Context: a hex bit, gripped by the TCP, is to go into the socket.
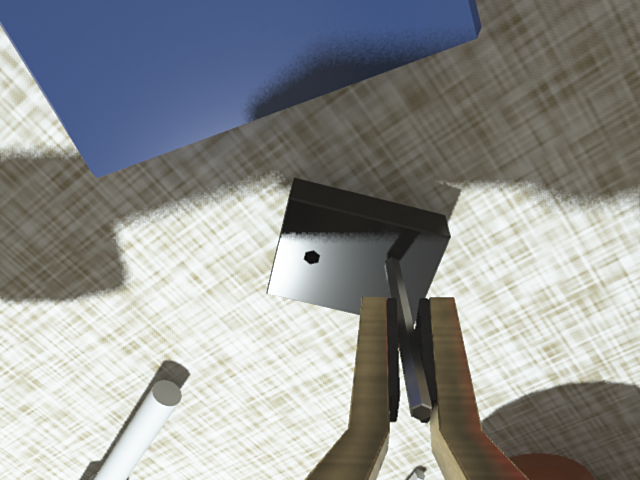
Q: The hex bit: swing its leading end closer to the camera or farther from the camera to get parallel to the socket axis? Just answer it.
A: closer

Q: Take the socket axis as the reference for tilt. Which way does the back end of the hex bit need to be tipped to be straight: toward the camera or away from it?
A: The back end needs to be tipped away from the camera.

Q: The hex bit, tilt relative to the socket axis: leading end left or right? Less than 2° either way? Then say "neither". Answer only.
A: left

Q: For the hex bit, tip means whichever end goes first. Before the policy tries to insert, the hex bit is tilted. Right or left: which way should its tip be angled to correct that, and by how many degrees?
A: Right, 3 degrees

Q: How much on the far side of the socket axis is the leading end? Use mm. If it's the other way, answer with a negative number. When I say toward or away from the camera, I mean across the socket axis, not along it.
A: 0

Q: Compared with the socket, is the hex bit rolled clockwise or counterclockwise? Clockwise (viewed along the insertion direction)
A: counterclockwise

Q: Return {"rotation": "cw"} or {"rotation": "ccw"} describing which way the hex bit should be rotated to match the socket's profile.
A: {"rotation": "cw"}
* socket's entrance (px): x=311, y=257
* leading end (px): x=391, y=263
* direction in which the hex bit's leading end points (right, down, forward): [0.02, -0.46, 0.89]
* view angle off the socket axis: 32°
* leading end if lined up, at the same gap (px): x=311, y=260
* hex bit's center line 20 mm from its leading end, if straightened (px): x=396, y=323
